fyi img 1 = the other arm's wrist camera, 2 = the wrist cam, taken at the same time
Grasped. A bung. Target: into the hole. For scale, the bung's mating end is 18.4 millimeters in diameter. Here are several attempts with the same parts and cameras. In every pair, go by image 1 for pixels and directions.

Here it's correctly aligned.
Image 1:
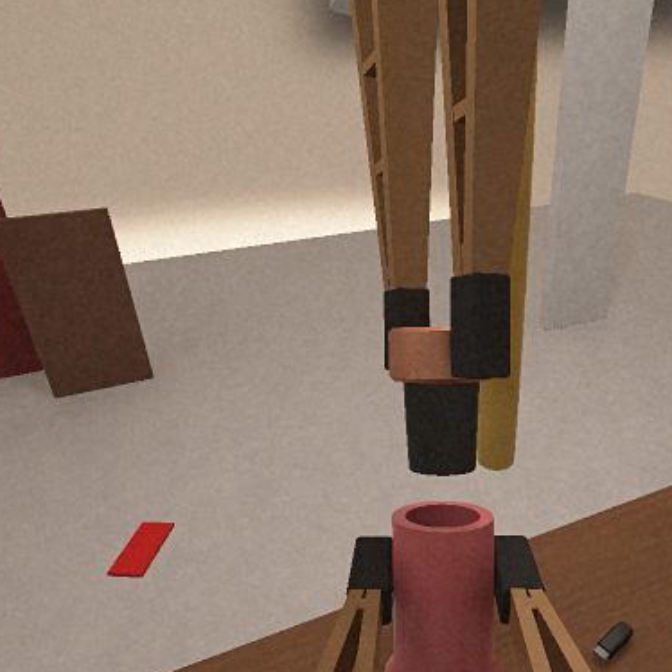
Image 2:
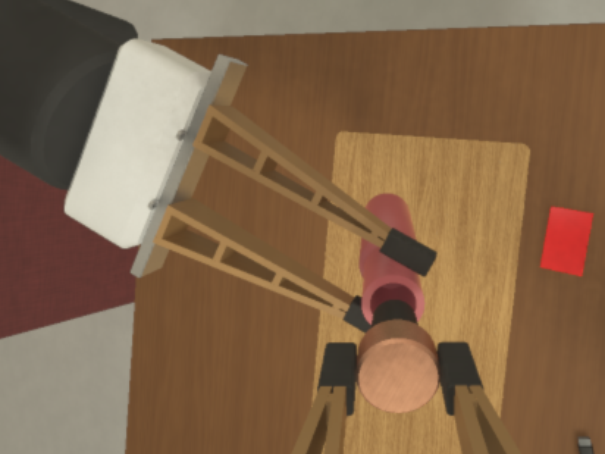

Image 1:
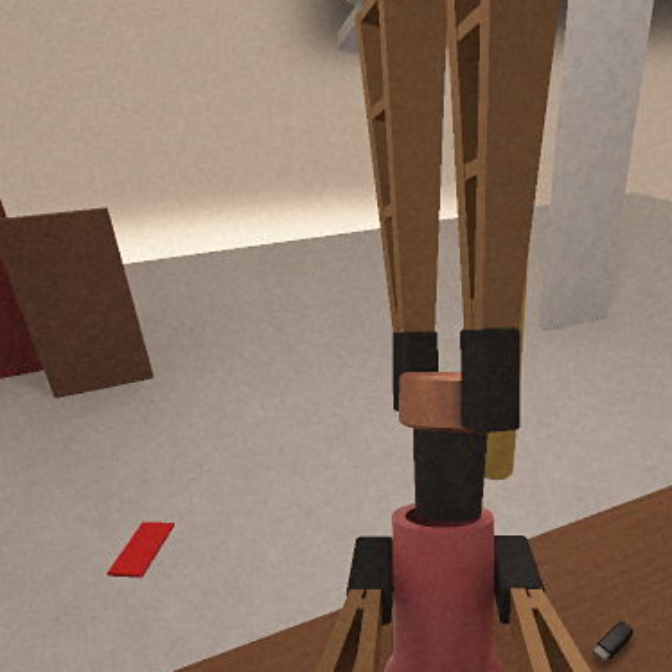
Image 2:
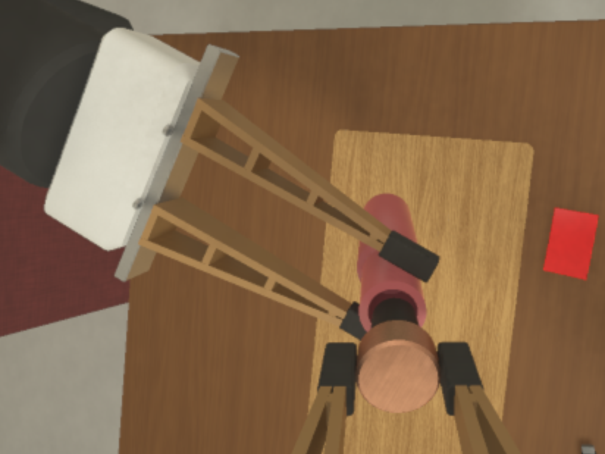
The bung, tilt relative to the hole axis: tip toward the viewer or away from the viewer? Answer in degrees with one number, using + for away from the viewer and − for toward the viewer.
-1
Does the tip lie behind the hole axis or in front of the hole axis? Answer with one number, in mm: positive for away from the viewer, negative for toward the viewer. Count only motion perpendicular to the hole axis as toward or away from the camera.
1.5
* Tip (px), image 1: (448, 511)
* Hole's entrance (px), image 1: (442, 515)
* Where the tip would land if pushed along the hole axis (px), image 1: (448, 513)
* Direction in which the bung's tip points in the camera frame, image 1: [-0.02, 1.00, 0.03]
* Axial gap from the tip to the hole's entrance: 0.4 mm

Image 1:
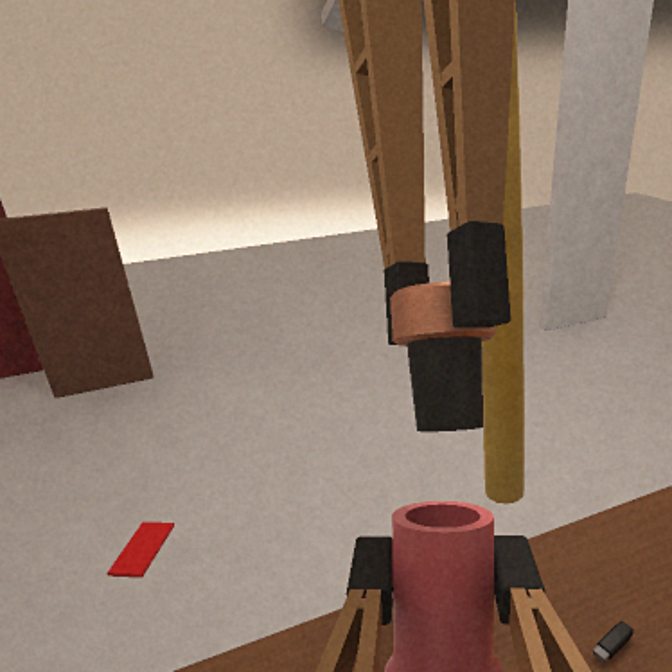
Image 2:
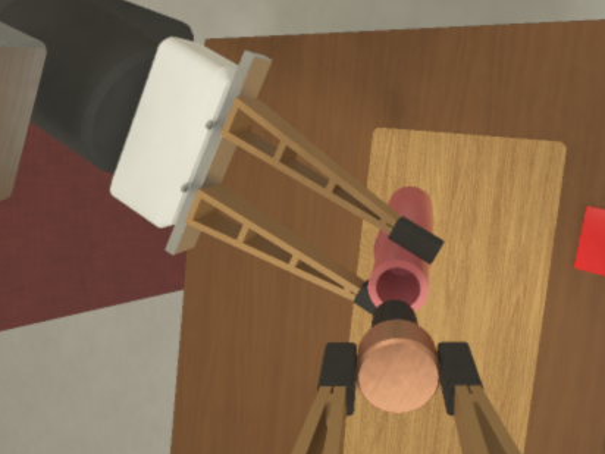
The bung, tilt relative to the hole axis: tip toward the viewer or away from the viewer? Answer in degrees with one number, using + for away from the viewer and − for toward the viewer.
-5
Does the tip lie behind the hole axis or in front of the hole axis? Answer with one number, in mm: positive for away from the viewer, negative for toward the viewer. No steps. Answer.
1.2
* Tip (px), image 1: (449, 429)
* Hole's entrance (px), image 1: (442, 515)
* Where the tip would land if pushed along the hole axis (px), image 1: (450, 513)
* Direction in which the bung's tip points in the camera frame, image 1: [0.06, 1.00, -0.06]
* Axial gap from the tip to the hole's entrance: 21.4 mm

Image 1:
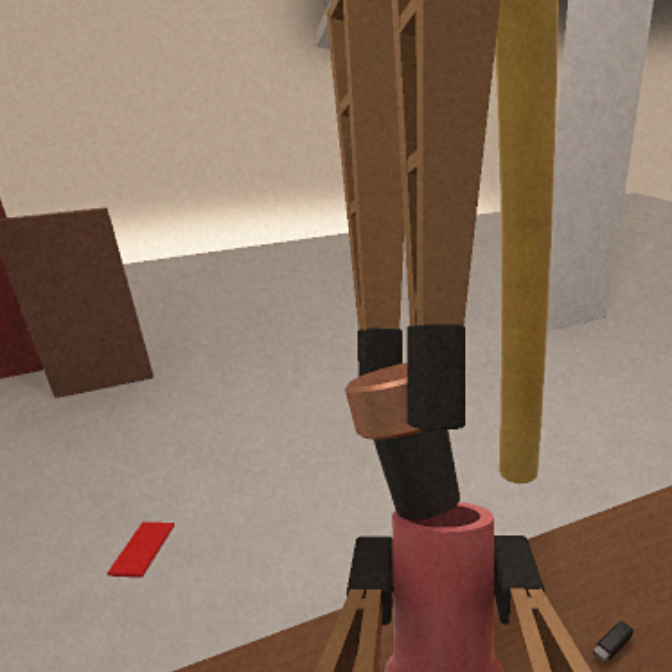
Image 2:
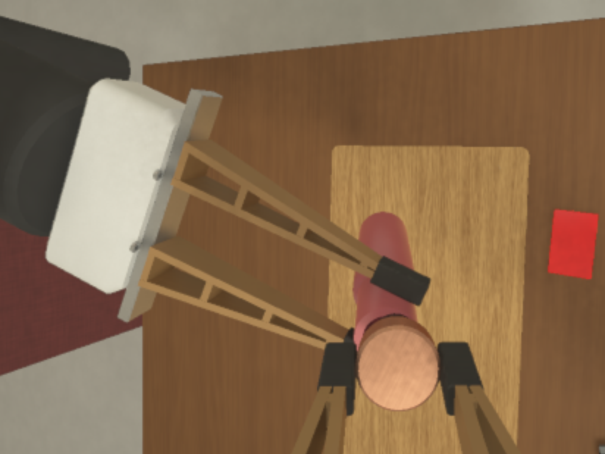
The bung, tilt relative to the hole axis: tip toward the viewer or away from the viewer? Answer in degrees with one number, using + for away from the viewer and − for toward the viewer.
7
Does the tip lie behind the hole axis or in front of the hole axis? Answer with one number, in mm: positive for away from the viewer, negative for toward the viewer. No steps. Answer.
1.7
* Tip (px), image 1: (428, 504)
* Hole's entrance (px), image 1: (442, 515)
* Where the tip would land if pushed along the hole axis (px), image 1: (428, 513)
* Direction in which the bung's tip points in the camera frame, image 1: [0.24, 0.96, 0.14]
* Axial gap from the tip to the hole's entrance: 2.2 mm
